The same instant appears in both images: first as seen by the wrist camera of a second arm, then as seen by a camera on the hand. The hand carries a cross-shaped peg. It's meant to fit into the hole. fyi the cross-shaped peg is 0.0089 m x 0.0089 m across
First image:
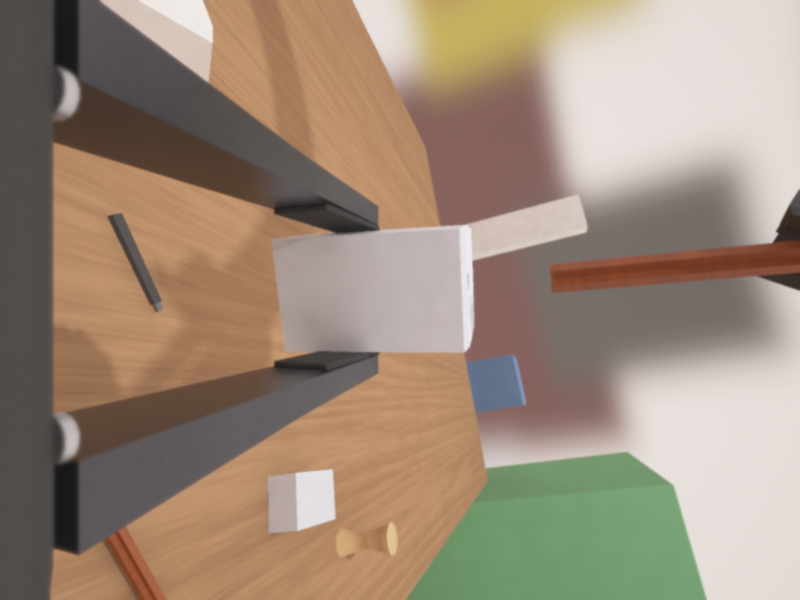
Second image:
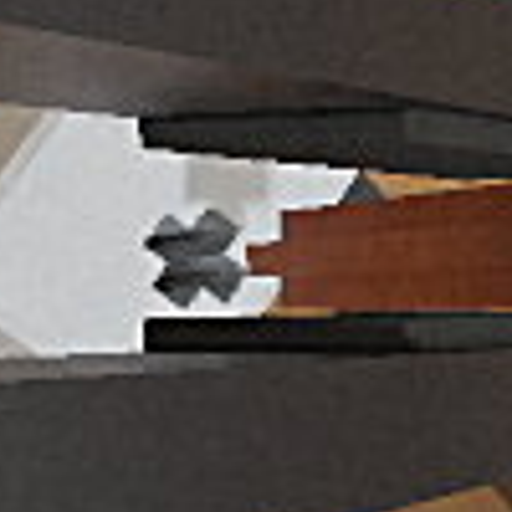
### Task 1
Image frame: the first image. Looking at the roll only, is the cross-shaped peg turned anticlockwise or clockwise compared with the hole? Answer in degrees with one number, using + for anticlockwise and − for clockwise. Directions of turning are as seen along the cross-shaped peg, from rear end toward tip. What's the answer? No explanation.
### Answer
35.8
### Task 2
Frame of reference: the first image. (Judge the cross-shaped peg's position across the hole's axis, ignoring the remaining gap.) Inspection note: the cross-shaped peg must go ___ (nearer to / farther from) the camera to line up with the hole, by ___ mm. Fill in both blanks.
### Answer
Farther from, 2.1 mm
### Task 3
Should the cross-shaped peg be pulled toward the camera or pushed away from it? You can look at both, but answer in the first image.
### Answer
pushed
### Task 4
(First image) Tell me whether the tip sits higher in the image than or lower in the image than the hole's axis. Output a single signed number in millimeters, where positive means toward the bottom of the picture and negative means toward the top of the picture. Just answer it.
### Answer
0.1
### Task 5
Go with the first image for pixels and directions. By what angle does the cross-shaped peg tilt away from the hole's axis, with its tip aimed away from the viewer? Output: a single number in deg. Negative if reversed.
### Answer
-1.0
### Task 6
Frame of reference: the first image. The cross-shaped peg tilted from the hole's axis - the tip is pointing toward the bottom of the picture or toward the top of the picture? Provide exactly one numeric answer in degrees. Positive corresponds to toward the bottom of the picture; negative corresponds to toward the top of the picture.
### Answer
3.6
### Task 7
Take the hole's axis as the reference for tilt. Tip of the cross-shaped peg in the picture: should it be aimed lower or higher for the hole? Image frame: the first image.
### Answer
higher
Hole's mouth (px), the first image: (468, 280)
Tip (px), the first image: (552, 278)
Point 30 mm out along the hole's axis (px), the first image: (571, 277)
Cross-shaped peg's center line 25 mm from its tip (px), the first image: (645, 270)
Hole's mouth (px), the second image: (197, 258)
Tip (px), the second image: (295, 260)
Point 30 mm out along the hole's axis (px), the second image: (300, 241)
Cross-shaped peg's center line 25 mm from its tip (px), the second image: (383, 255)
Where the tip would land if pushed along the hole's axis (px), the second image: (212, 271)
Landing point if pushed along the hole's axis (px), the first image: (468, 281)
